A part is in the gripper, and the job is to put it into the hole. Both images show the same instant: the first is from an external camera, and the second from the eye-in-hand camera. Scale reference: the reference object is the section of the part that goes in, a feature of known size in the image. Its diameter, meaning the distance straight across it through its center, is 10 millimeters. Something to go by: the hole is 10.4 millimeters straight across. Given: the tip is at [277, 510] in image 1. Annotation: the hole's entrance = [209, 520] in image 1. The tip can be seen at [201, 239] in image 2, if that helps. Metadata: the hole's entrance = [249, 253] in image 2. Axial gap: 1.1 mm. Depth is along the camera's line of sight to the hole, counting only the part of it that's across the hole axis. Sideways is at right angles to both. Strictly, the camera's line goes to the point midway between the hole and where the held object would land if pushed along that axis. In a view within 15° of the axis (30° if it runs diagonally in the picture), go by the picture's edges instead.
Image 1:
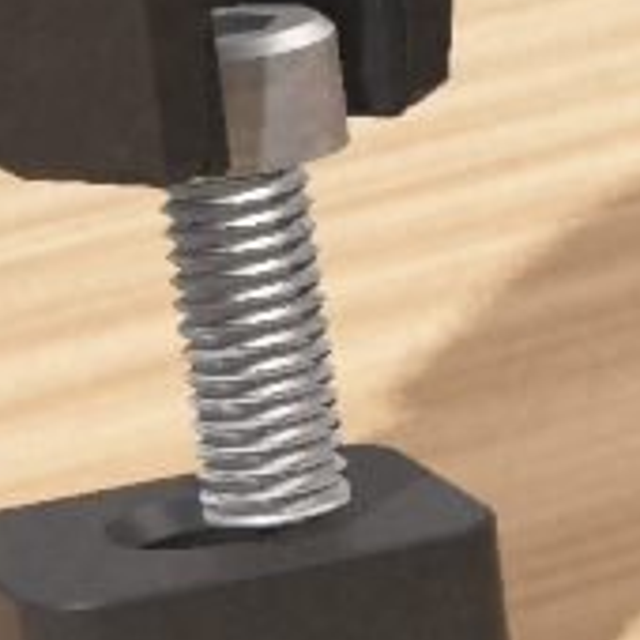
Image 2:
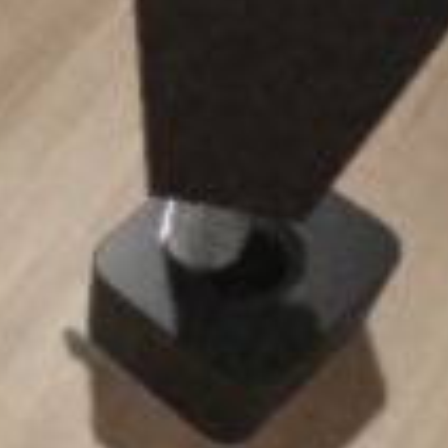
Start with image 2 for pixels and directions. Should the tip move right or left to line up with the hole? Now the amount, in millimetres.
6 mm right
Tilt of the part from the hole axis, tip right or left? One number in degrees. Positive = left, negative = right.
0
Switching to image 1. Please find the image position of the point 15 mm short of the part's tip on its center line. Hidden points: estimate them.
[247, 285]
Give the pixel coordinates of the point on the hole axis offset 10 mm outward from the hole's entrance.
[191, 371]
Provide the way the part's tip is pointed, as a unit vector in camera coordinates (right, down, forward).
[0.12, 0.98, 0.17]
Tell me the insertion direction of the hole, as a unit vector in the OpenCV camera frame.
[0.10, 0.98, 0.17]
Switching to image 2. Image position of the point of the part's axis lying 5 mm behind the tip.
[208, 217]
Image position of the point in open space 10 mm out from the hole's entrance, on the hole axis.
[264, 209]
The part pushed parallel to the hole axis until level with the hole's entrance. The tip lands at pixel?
[200, 244]
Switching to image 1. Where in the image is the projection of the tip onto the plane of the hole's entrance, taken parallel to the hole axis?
[279, 527]
